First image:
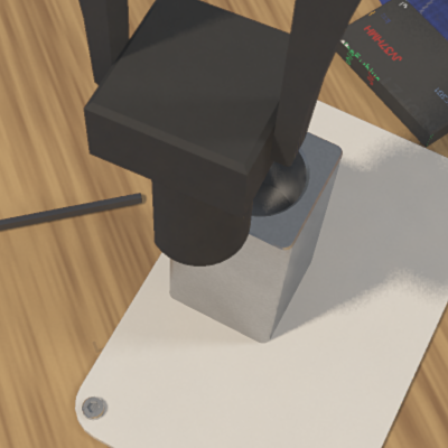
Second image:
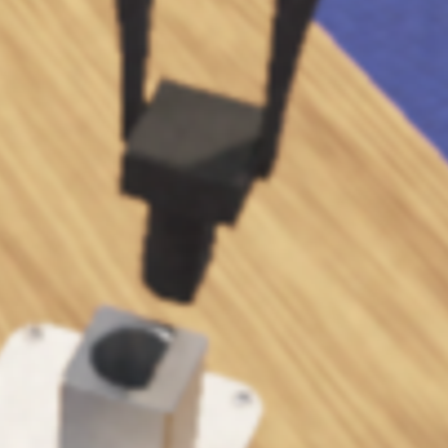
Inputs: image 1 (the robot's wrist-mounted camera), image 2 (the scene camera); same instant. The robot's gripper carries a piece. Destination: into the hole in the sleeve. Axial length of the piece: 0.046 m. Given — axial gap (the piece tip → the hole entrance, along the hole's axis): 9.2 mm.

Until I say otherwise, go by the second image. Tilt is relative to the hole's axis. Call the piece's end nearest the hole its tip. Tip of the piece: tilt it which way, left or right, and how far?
1.6° to the right
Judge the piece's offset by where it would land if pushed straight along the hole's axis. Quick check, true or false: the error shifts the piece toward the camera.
False
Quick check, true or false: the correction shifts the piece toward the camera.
True
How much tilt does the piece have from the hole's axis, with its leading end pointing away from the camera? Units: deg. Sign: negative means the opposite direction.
2.7
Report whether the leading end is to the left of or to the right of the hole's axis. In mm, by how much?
right, 8.9 mm
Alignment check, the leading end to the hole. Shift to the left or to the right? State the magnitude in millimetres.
left, 8.9 mm
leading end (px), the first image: (199,221)
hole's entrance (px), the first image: (257,170)
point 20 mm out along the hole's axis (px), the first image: (266,118)
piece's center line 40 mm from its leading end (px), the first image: (202,96)
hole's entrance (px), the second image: (134,356)
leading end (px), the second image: (180,274)
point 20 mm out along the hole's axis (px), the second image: (139,292)
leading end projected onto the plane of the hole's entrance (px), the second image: (178,303)
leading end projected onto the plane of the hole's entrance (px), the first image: (197,242)
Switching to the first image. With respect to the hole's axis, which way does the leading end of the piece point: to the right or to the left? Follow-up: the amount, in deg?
right, 1.3 degrees
